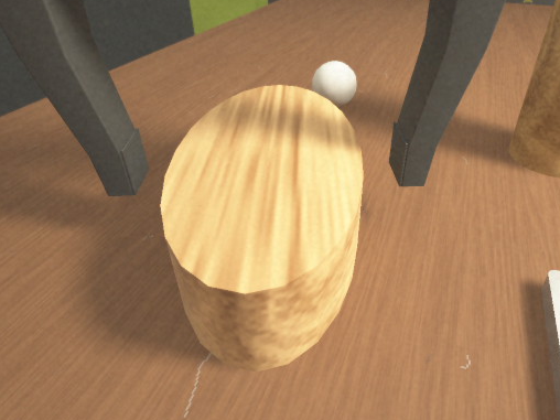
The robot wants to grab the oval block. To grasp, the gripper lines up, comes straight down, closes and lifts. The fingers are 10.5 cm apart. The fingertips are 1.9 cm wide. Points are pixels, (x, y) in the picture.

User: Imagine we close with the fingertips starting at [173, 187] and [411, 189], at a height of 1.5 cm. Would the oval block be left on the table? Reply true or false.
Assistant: false
